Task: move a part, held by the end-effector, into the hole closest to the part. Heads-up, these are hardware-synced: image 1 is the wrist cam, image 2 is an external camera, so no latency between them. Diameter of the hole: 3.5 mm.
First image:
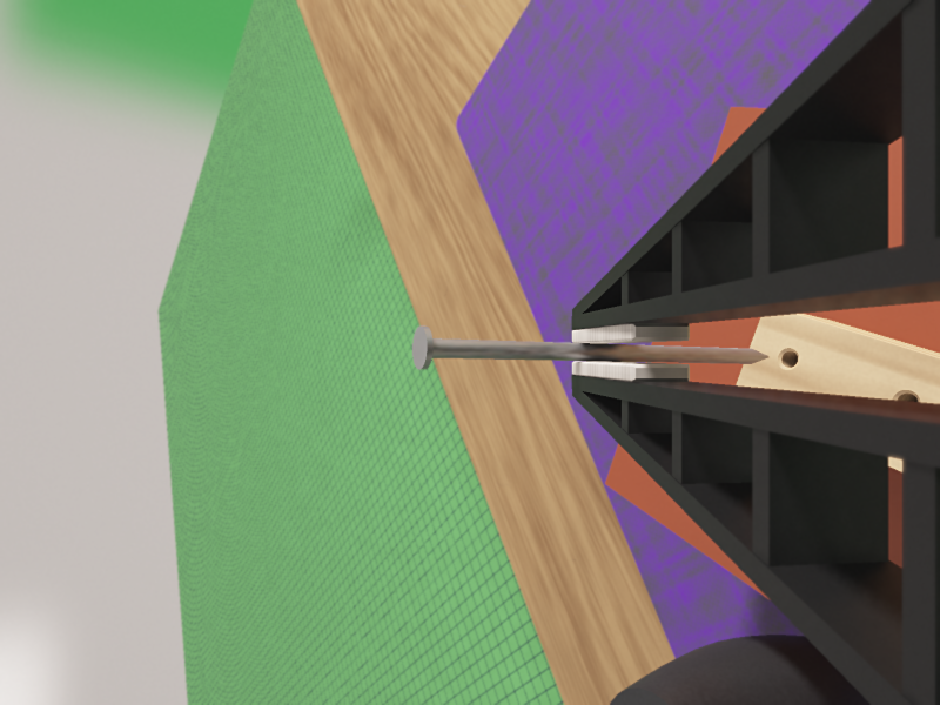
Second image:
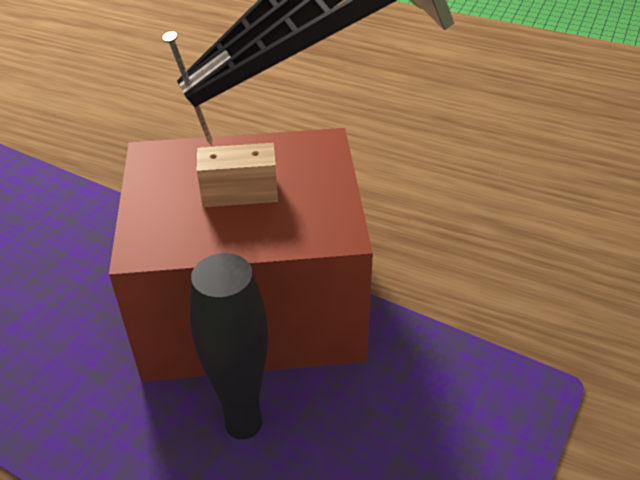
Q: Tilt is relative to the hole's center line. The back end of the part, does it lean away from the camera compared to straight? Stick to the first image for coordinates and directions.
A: Yes
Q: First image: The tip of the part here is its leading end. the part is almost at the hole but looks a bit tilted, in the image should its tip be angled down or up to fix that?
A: its tip should be angled down.
